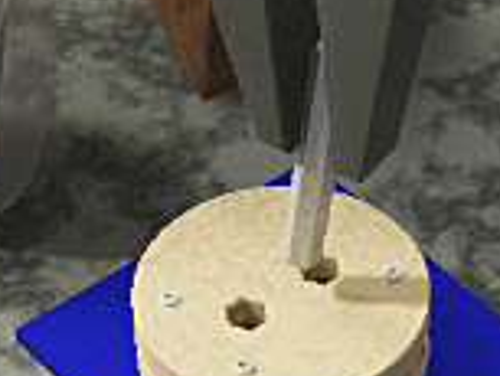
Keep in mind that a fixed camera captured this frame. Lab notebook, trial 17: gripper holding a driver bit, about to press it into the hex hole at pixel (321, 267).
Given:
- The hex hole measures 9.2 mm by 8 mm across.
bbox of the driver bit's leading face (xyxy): [284, 243, 317, 268]
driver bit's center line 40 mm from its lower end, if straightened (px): (297, 114)
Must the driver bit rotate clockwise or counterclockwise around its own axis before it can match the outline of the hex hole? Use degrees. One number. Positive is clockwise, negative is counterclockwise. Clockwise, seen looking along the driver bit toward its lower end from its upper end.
+6
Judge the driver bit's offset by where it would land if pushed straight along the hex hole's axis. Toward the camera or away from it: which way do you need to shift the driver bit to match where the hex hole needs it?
Away
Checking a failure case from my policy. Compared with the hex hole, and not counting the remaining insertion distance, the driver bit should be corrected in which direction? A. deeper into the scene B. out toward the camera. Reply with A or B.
A
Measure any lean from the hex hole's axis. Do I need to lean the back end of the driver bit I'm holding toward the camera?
No.
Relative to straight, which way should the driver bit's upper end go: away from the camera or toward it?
Its upper end should go away from the camera.
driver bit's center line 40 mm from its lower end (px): (323, 119)
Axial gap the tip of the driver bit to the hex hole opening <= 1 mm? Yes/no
no
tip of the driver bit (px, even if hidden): (301, 256)
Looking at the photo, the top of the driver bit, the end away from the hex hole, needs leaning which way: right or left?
left
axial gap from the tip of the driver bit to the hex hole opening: 9.8 mm
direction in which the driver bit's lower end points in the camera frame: [-0.14, 0.68, 0.72]
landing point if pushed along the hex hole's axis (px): (302, 288)
